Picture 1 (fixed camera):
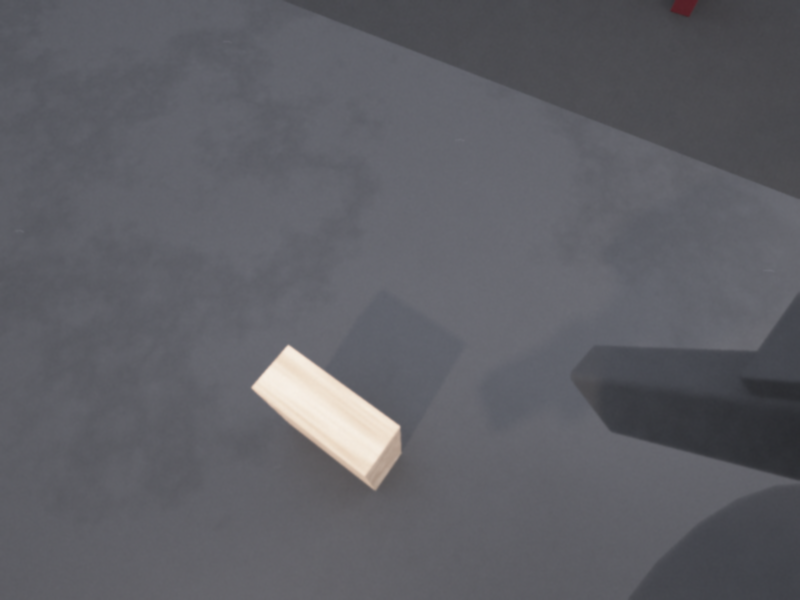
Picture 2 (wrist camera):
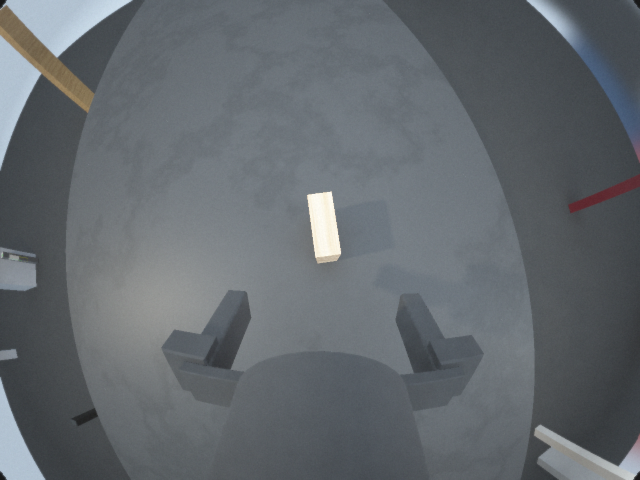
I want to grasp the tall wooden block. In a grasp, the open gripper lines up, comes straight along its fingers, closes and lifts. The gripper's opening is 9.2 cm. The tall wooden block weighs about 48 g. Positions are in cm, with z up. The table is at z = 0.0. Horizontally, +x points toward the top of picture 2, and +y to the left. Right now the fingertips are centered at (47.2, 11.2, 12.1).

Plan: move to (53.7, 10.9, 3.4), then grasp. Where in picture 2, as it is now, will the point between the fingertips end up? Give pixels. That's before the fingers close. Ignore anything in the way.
(327, 232)

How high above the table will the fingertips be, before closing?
3.4 cm

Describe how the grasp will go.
It's held firmly, and lifts cleanly.

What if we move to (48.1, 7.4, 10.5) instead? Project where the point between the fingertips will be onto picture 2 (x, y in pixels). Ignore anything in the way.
(380, 292)

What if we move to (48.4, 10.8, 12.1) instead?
(330, 289)

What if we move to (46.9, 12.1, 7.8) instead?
(313, 307)

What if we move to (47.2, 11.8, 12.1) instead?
(313, 308)
